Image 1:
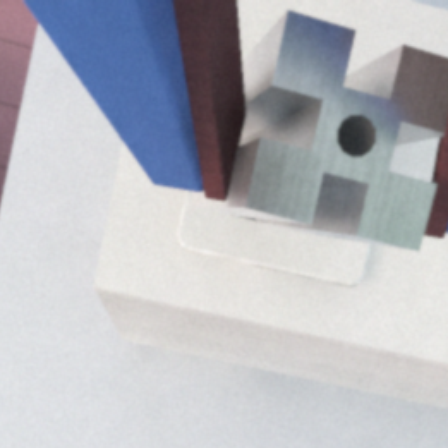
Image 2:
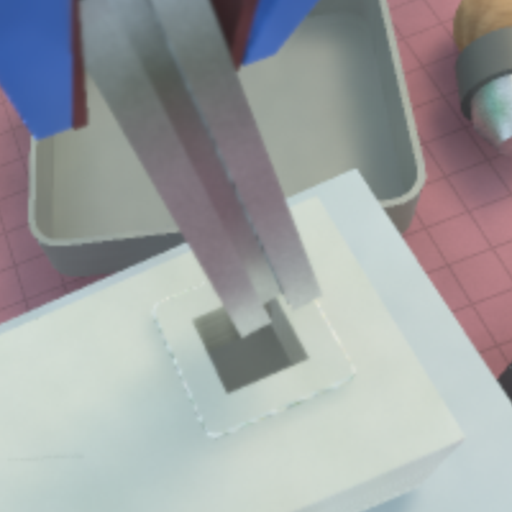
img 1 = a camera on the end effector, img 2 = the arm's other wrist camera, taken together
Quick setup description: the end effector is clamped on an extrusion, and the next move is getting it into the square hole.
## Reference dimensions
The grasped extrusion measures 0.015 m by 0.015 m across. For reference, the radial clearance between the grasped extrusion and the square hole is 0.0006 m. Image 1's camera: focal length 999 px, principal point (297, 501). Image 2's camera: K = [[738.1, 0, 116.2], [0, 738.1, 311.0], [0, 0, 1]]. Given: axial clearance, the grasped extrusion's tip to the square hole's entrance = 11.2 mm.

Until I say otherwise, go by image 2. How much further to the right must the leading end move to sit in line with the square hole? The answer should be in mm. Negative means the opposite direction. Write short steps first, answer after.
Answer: Leading end at (264, 286), square hole at (249, 338)
Gap along the axis ≈ 11.2 mm
Pushed straight in, it lands at (265, 311)
Its miss has a component of 18.3 px to the right
Scale that way ≈ 5.45 px/mm
Offset = 18.3 / 5.45 = 3.4 mm
=> -3.4

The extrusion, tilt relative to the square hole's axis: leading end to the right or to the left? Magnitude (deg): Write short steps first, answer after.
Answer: Leading end at (264, 286)
50 mm back along its center line: (155, 62)
If it were straight, that would be at (255, 100)
The difference has a component of 99.6 px to the left
At about 8.5 px/mm, that's 99.6 / 8.5 = 11.7 mm
Its tail end leans asin(11.7 / 50) = 14° that way, so its leading end points to the right
=> 14° right

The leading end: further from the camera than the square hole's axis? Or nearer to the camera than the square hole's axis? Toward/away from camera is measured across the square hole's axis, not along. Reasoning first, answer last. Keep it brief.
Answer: Image 2: leading end at (264, 286), square hole at (249, 338)
Image 1: leading end at (253, 164), square hole at (288, 173)
Let g be the gap along the axis, d the offset away from image 2's camera, and s the offset to the right in image 2
s ≈ 3.4 mm
In image 2 it looks 8.8 mm out along the axis: 0.36 g + 0.93 d - 0.03 s = 8.8
In image 1 it looks 0.1 mm out along the axis: 0.32 g - 0.89 d + 0.33 s = 0.1
Solving: g = 11.3 mm, d = 5.2 mm
=> further

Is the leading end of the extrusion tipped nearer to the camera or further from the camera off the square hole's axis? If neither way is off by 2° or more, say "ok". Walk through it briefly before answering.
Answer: Leading end at (264, 286)
50 mm back along its center line: (155, 62)
If it were straight, that would be at (255, 100)
The difference has a component of 63.6 px further from the camera
At about 6.68 px/mm, that's 63.6 / 6.68 = 9.5 mm
Its tail end leans asin(9.5 / 50) = 11° that way, so its leading end points nearer to the camera
=> nearer

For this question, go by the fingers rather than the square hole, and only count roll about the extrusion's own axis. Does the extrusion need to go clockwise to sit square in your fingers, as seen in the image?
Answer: No

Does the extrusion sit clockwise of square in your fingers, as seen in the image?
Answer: Yes

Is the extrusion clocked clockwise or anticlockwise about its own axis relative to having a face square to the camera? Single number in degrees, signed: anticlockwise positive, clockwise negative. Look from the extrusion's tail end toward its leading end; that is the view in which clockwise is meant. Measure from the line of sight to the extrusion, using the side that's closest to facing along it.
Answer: 3
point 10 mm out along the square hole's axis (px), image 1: (293, 149)
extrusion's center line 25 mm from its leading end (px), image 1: (281, 156)
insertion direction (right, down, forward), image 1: [-0.08, 0.00, 1.00]
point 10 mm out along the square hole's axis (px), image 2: (246, 318)
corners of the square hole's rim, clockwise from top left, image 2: (191, 319), (270, 285), (309, 358), (226, 394)
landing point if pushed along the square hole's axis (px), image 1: (250, 189)
